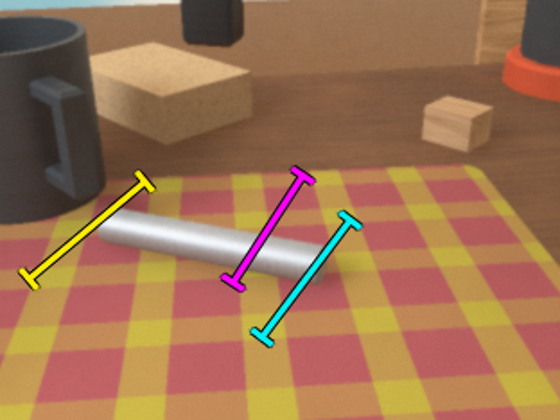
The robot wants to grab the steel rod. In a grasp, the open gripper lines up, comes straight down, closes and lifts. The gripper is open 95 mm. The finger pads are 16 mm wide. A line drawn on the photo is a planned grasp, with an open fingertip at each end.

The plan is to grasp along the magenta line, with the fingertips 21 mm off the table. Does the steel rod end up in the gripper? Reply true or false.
false
